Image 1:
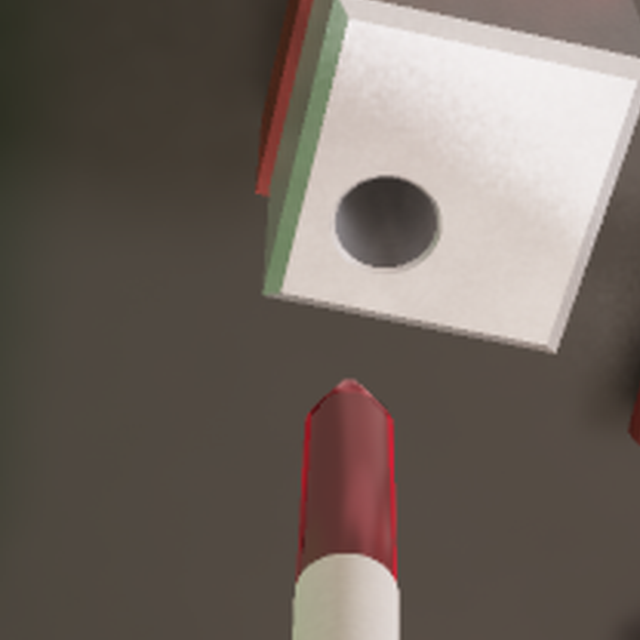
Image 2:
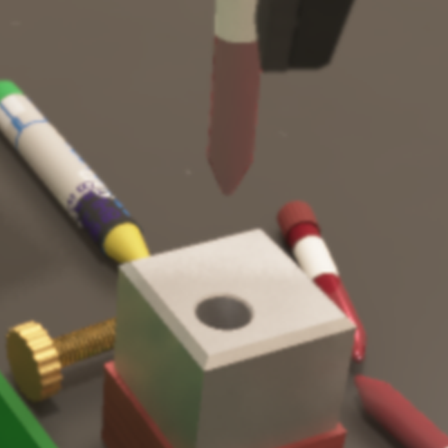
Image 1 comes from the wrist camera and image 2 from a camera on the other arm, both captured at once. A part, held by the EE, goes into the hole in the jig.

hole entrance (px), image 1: (385, 225)
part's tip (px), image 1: (349, 388)
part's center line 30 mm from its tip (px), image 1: (346, 574)
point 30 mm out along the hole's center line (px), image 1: (393, 367)
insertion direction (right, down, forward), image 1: [0.01, -0.52, 0.85]
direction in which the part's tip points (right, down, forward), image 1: [0.02, -0.50, 0.87]
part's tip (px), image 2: (227, 192)
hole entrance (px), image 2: (223, 311)
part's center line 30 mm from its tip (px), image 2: (238, 46)
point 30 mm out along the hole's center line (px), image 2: (238, 188)
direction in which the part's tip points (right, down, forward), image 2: [0.01, 0.80, 0.60]
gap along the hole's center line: 31.4 mm
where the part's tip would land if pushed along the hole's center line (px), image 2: (212, 322)
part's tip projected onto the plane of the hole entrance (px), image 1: (347, 237)

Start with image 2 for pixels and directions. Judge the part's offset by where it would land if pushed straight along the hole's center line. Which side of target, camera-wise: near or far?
Near.

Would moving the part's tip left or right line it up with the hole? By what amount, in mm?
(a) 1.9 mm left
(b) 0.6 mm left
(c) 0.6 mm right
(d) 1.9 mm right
d

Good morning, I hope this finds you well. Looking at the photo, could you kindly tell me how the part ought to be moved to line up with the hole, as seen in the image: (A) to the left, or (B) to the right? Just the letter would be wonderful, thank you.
B

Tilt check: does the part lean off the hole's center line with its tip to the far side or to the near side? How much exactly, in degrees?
0°

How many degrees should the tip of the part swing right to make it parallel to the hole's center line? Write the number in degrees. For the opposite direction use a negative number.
-2

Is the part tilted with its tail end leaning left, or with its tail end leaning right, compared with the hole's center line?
left

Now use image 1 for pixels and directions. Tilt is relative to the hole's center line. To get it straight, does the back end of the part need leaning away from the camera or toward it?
Away from the camera

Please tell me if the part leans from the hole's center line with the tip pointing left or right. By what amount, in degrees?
right, 1°
